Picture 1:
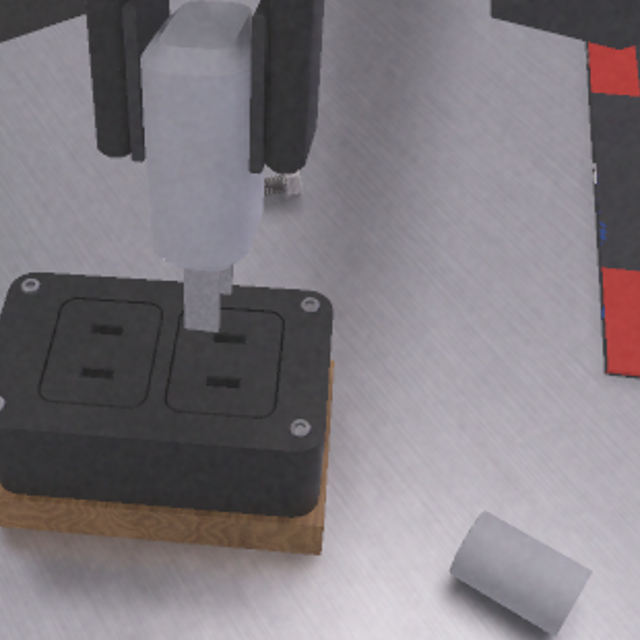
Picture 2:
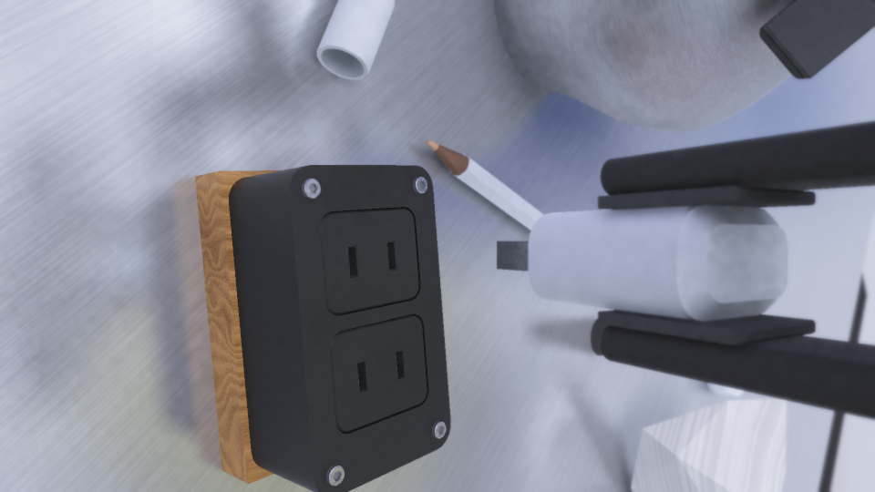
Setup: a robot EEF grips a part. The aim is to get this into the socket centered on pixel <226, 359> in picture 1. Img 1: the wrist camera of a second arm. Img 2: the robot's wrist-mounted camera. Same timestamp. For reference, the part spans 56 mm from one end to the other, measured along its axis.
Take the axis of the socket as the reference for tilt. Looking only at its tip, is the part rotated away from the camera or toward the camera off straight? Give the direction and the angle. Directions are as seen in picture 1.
Toward the camera, 14°
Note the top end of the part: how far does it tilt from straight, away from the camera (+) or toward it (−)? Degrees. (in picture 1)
14°
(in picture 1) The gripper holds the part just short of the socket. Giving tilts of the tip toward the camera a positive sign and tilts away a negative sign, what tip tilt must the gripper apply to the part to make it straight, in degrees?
-14°
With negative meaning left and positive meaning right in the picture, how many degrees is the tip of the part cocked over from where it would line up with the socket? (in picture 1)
-2°
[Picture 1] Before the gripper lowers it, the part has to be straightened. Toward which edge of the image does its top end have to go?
Left
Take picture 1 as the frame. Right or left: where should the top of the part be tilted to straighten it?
left
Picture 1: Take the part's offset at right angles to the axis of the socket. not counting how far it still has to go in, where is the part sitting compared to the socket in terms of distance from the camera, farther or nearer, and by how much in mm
nearer, 15 mm
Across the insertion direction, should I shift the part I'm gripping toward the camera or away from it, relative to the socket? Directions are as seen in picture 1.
I should shift it away from the camera.
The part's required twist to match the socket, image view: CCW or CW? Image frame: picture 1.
CCW
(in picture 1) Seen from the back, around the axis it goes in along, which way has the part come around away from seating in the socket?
Clockwise
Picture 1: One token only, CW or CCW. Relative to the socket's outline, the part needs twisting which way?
CCW
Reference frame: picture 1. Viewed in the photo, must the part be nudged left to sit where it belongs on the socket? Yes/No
No
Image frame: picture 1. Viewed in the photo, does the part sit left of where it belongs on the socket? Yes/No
Yes
